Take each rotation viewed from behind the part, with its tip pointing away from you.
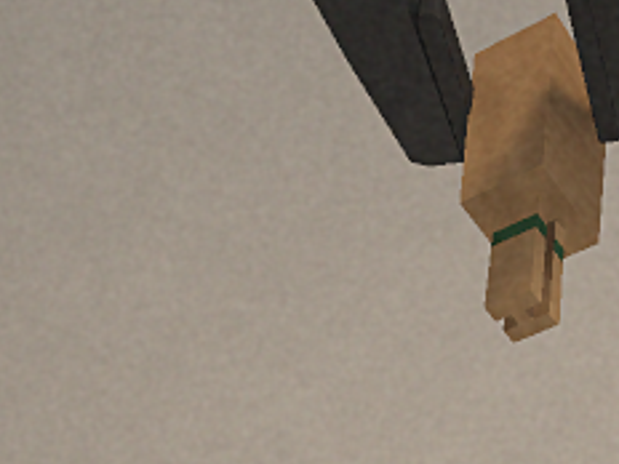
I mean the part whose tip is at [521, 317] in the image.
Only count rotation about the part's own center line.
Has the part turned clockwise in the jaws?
yes
